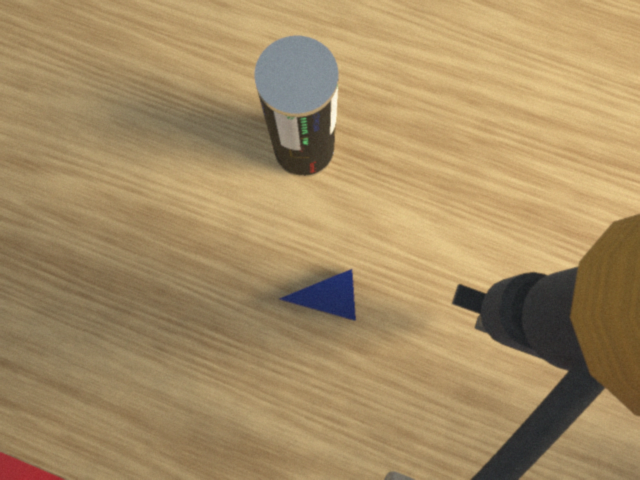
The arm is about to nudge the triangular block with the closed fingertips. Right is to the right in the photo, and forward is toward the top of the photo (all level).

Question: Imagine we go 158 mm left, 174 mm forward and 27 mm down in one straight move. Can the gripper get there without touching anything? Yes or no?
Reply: No
